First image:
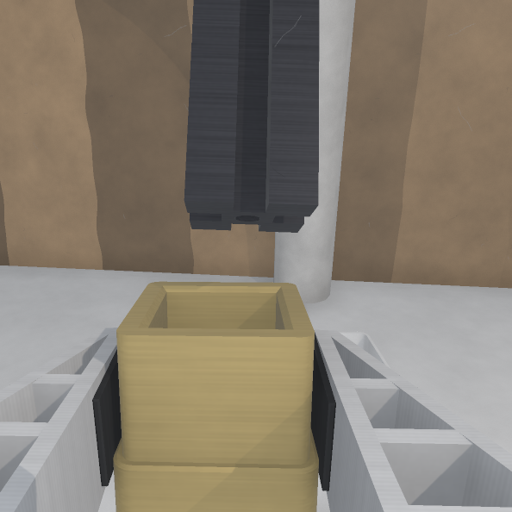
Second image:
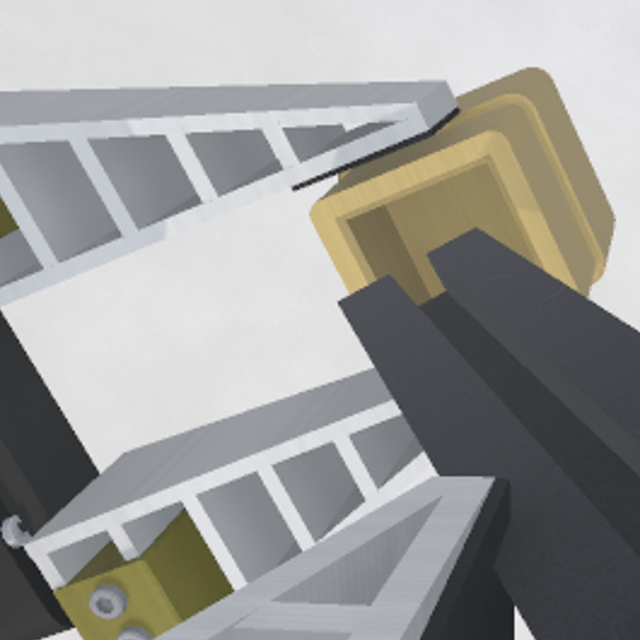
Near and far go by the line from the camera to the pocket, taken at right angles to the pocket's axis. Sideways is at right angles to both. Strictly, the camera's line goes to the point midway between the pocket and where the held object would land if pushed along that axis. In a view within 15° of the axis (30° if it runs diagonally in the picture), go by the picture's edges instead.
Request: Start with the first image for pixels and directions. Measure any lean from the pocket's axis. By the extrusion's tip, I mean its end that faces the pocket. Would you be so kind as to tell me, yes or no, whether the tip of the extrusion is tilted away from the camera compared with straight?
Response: No

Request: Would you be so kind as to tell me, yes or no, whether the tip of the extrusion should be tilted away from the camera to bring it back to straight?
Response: Yes

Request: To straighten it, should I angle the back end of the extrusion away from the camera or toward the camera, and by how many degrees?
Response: Toward the camera, 21 degrees

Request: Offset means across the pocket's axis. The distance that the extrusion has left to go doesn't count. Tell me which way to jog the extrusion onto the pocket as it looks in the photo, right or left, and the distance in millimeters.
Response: Left, 4.9 millimeters

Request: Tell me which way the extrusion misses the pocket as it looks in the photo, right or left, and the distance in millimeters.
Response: Right, 4.9 millimeters

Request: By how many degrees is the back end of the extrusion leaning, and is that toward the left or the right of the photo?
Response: 2°, toward the right.

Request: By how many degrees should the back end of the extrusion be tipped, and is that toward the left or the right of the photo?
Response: 2°, toward the left.

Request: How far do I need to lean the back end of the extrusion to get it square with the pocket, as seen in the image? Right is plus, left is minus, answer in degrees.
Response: -2°
